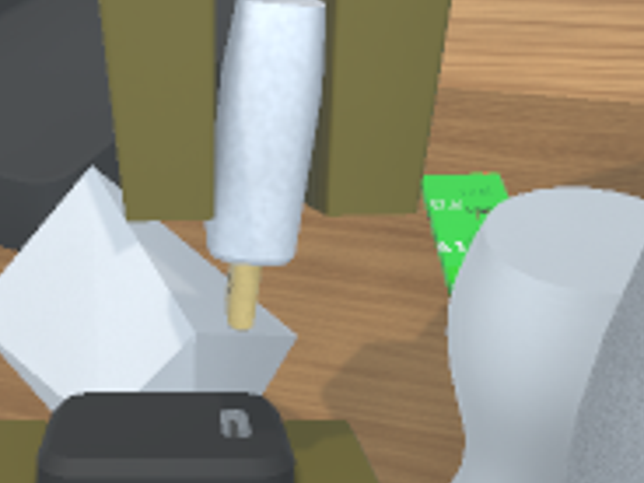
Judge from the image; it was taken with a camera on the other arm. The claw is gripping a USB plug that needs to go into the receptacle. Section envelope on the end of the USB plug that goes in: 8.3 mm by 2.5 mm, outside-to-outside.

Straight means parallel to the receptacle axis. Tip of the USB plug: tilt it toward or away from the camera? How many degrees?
Toward, 9°
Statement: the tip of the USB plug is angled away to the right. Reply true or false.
false
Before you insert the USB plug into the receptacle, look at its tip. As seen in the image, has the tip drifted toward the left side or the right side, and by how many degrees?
The left side, 5 degrees
